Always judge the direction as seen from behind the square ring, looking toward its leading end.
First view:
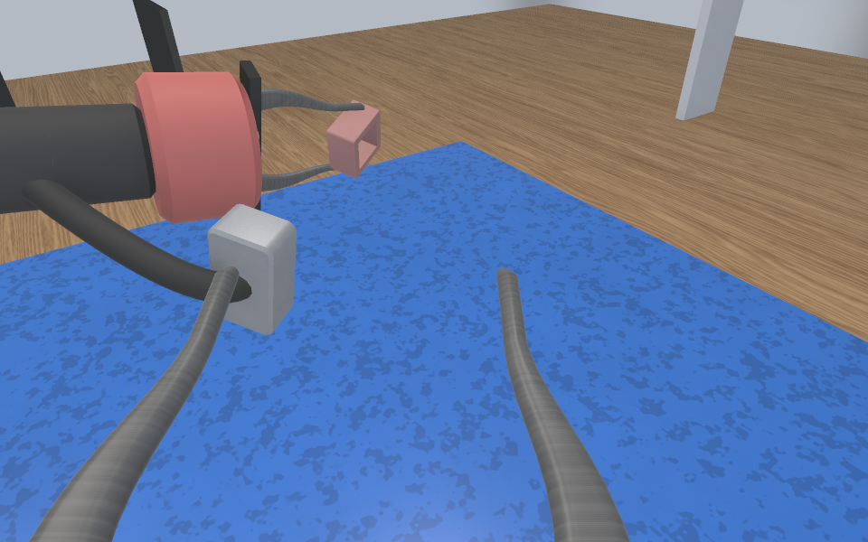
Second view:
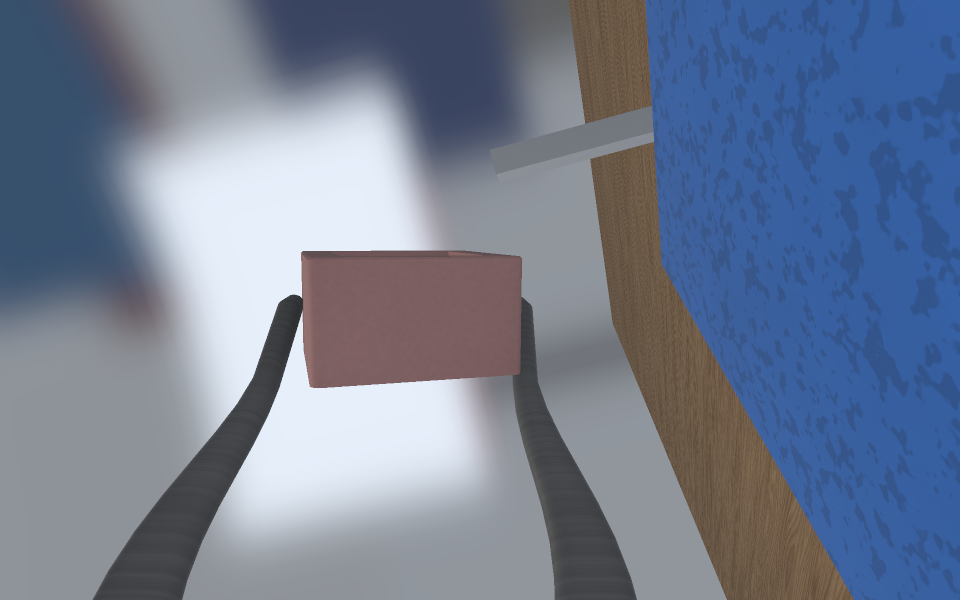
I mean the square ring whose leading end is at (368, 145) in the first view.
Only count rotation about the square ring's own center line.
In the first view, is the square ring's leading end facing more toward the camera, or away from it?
Toward
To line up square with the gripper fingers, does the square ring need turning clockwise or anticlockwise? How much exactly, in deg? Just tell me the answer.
18° anticlockwise
